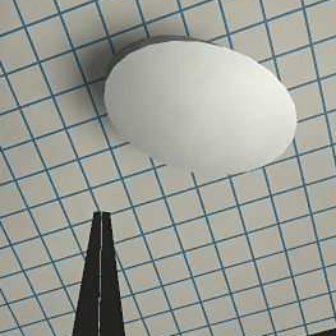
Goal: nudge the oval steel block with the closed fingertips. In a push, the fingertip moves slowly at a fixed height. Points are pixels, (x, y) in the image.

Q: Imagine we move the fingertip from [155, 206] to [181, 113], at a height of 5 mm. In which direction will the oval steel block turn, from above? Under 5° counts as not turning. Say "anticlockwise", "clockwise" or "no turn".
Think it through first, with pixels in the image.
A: In the image, it goes mostly up.
The center of mass is at [192, 101]. Projected to the push's height, it's at [187, 95].
The push's line passes through the center of mass.
Pushing up, through the center of mass, slides it with almost no turn.
Answer: no turn
